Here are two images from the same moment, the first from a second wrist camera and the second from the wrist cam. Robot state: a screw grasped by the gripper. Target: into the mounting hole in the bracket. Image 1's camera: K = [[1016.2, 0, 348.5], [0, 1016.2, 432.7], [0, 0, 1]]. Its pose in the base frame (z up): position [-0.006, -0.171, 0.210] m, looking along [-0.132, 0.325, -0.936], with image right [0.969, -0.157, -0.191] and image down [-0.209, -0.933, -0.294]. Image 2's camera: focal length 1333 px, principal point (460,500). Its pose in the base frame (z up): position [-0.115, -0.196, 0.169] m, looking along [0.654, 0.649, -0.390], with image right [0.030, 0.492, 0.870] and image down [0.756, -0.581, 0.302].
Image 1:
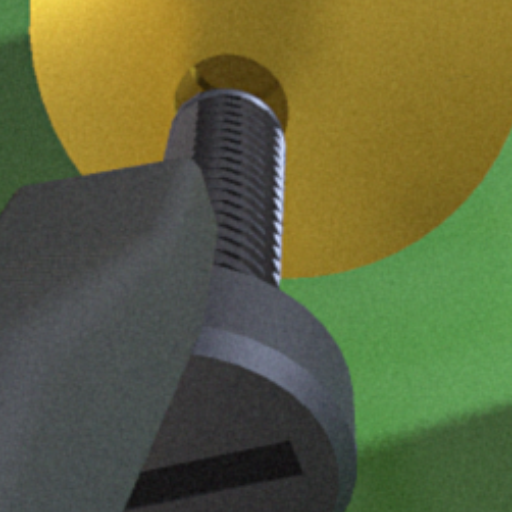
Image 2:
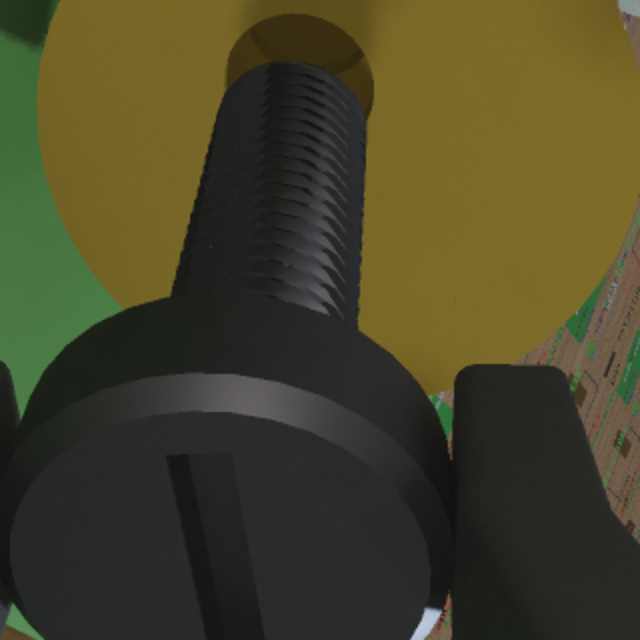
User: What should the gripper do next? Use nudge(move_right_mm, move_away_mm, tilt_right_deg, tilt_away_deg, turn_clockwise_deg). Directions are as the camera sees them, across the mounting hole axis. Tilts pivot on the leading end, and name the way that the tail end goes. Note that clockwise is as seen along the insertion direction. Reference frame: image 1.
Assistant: nudge(-0.1, 0.0, 1, 0, 0)
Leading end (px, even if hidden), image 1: (228,142)
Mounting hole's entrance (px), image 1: (231,111)
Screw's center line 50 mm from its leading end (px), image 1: (204,305)
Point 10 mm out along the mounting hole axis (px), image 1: (228,135)
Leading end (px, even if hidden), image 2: (292,130)
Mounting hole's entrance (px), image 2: (299,88)
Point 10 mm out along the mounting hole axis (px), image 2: (294,119)
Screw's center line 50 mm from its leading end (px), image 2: (259,345)
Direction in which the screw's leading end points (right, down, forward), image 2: [-0.03, -0.65, 0.76]
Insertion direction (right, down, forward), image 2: [-0.02, -0.65, 0.76]
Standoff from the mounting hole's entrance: 1.3 cm
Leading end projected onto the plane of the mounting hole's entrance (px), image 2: (299,89)
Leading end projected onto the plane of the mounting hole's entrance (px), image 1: (232,111)
